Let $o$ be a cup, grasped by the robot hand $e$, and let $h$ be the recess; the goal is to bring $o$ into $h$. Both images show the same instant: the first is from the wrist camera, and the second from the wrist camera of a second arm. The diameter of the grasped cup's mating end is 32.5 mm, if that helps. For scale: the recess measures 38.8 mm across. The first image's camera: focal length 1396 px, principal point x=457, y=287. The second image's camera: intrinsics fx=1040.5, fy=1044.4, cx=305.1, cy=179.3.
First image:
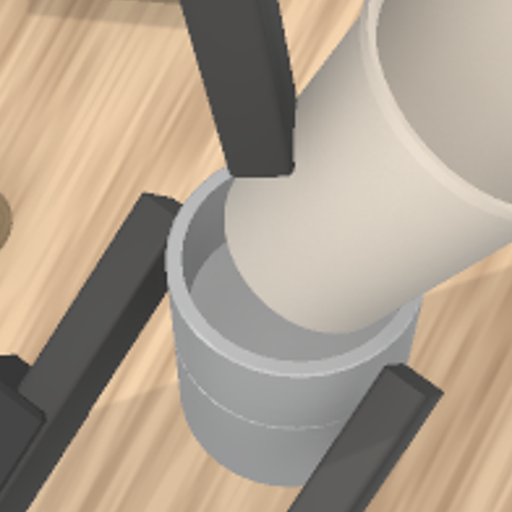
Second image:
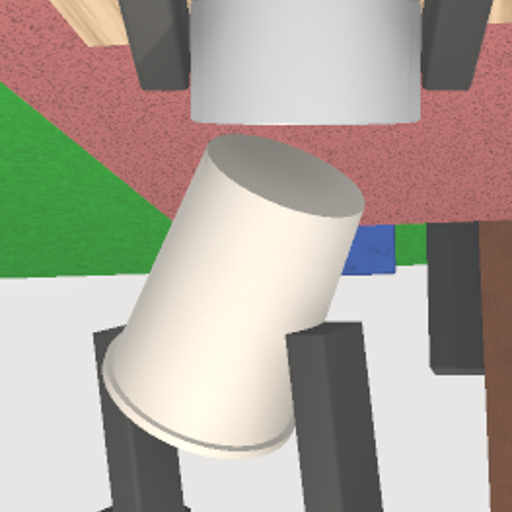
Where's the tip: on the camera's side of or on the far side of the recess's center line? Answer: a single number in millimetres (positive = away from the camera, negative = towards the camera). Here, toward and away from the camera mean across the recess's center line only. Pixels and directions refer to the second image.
-0.4
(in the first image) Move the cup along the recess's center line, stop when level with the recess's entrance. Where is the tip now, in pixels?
x=313, y=270
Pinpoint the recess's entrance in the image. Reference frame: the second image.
x=305, y=120
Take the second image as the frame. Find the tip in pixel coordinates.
x=287, y=173
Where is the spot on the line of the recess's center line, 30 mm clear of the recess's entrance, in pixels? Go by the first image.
x=304, y=159
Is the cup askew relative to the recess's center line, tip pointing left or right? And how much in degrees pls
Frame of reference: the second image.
21 degrees right
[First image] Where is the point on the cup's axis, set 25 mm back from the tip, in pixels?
x=397, y=168
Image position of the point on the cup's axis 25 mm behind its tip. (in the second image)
x=244, y=281
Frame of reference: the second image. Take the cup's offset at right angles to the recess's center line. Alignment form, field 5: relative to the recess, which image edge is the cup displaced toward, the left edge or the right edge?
Left edge
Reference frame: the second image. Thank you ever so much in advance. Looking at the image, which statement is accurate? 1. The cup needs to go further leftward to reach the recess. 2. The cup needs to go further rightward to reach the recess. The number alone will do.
2
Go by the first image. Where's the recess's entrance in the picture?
x=298, y=256
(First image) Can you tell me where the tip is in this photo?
x=316, y=240
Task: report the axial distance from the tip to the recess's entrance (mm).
10.2
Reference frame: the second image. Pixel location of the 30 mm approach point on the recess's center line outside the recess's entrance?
x=305, y=274
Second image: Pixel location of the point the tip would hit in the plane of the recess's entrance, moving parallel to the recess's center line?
x=287, y=120
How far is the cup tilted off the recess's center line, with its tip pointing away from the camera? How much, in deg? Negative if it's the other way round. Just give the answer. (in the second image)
-17
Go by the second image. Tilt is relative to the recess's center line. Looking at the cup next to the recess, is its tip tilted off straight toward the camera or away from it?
Its tip is tilted off toward the camera.
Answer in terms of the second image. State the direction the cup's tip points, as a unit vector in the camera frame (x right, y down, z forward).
[0.35, -0.87, -0.35]
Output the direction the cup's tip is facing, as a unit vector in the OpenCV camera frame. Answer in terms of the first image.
[-0.56, 0.40, 0.73]
